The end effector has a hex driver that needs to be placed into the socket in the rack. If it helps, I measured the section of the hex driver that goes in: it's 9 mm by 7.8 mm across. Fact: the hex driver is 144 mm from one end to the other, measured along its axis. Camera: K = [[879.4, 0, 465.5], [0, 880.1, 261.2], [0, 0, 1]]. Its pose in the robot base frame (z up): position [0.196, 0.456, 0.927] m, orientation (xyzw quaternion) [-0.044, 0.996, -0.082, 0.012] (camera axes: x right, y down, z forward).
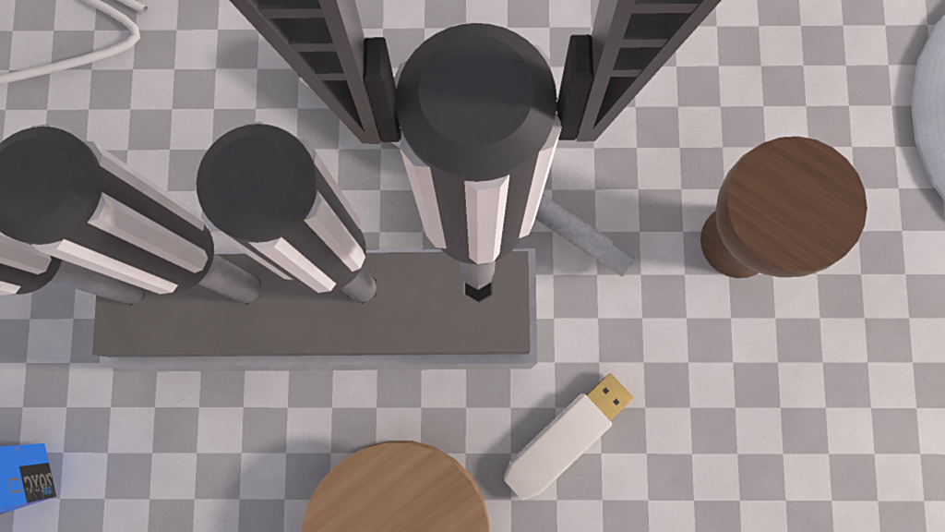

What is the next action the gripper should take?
It's lined up and straight, so push it straight in.

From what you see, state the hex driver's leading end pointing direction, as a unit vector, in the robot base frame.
[0.00, 0.00, -1.00]

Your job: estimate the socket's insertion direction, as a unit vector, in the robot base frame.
[0.00, 0.00, -1.00]

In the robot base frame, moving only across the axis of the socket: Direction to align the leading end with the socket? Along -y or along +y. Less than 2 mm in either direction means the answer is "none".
none

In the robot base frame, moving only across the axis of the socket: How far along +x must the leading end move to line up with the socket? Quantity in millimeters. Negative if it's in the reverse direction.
0.0

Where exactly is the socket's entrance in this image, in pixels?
[478, 286]

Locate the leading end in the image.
[477, 273]

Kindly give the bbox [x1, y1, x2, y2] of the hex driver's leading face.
[465, 260, 489, 286]

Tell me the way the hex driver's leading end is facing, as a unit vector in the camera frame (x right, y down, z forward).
[0.01, 0.17, 0.99]

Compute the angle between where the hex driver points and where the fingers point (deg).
4

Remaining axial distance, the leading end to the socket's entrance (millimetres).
Unclear from nearly end-on: roughly 20 to 48 mm. A side view would help.

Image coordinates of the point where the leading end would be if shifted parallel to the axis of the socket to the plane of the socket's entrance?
[478, 286]
